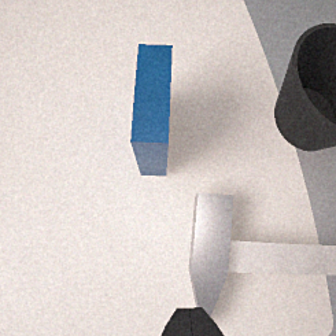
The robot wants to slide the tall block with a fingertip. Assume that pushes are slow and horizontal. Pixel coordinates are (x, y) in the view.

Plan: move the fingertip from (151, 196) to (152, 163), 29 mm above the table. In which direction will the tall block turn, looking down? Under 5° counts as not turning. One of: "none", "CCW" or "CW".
none
